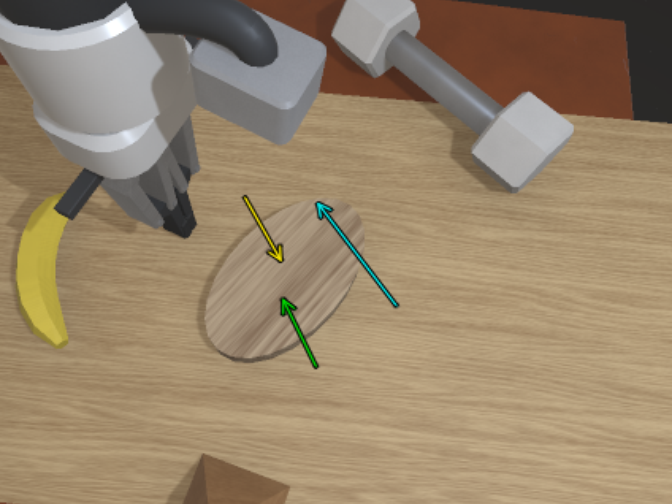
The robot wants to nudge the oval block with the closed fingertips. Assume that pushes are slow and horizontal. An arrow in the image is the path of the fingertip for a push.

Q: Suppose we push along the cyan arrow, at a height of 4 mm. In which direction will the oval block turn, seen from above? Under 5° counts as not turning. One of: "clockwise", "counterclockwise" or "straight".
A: counterclockwise
